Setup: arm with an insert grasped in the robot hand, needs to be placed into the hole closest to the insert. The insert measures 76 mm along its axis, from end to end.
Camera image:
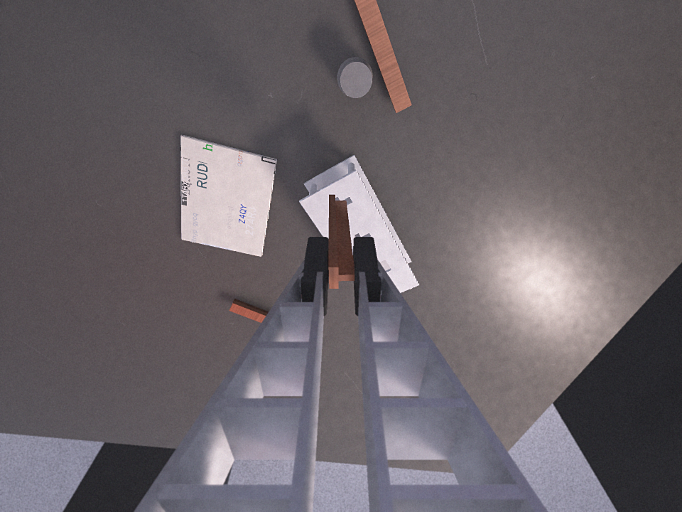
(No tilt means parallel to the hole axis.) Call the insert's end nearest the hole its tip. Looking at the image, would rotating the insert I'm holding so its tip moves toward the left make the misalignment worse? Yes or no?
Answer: Yes
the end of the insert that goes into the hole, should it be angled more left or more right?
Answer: right
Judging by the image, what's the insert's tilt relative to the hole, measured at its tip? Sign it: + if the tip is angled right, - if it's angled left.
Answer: -2°
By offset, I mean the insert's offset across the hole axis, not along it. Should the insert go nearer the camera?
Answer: No
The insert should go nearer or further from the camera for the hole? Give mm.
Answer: Further, 8.1 mm.
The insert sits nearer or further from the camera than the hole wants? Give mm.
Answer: Nearer, 8.1 mm.
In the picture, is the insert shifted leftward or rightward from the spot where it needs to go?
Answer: It's shifted leftward.
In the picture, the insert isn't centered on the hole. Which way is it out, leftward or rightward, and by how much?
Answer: Leftward, 3.4 mm
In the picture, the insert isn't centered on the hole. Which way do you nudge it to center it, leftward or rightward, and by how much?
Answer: Rightward, 3.4 mm
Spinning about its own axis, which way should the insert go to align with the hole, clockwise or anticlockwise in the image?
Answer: It should go anticlockwise.
